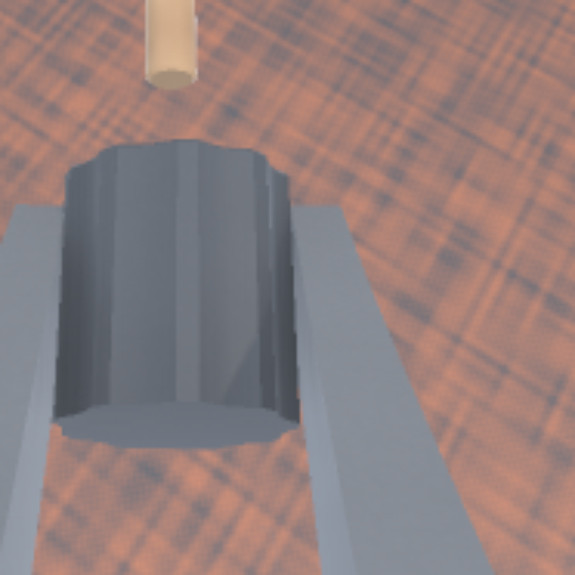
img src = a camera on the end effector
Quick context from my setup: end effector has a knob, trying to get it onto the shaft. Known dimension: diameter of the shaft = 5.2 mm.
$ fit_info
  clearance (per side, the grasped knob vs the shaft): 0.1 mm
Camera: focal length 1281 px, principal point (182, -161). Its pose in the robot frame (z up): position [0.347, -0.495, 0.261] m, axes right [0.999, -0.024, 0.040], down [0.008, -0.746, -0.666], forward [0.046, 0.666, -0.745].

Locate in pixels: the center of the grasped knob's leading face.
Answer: (177, 179)

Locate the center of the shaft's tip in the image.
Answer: (171, 79)

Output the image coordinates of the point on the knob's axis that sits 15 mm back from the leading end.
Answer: (176, 339)

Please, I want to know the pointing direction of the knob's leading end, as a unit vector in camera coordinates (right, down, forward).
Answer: [0.00, -0.82, 0.57]

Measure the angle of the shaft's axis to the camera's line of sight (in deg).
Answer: 64 degrees

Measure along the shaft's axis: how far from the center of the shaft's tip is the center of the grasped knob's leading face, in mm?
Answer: 9.3 mm

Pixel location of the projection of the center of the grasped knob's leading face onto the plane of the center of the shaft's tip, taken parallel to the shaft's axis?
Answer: (175, 92)

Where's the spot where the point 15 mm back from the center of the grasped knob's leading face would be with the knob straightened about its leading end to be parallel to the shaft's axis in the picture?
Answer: (180, 338)

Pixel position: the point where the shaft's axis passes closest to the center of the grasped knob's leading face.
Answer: (172, 168)

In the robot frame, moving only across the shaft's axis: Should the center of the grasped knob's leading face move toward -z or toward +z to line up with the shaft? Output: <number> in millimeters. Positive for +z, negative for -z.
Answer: 2.9

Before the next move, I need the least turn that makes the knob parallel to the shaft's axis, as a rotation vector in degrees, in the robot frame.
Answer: [-1, 0, 1]

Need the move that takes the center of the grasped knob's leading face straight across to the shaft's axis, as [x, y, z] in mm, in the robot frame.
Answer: [-0.5, -0.3, 2.9]

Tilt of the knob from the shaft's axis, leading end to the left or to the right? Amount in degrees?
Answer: Right, 1 degree

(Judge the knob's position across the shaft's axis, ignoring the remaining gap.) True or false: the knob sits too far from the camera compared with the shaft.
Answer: True

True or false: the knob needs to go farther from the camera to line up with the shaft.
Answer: False
